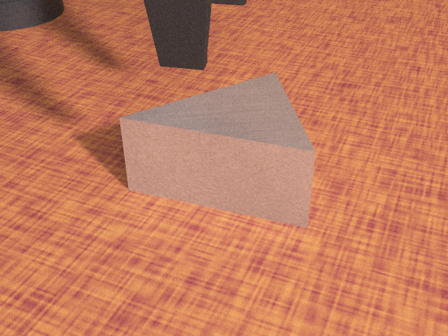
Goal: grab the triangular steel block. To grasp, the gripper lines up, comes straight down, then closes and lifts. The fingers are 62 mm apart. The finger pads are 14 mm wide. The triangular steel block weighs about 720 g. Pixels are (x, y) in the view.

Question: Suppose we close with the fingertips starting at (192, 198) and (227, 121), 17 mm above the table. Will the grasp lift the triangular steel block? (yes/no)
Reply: no
